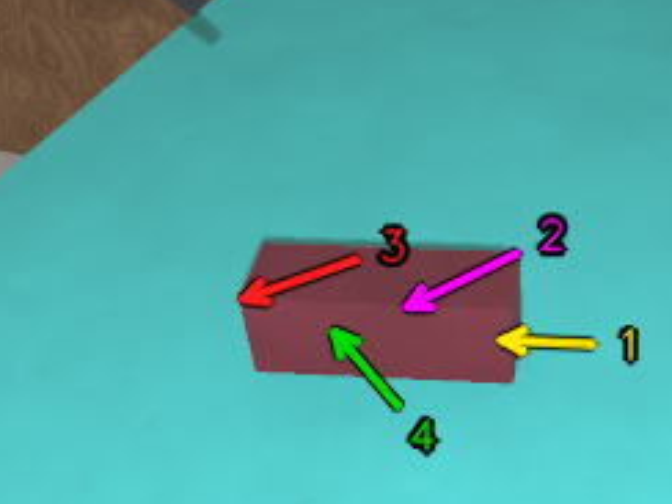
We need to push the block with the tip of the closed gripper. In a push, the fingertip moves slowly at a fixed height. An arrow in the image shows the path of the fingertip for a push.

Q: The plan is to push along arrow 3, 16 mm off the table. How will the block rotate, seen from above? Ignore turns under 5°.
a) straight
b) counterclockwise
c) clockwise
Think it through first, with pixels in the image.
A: The push goes from [356, 259] to [243, 298].
In the image, it goes mostly left.
The center of mass is at [386, 312]. Projected to the push's height, it's at [387, 316].
The push's line passes above the center of mass.
Pushing left, above the center of mass, turns it counterclockwise.
Answer: b
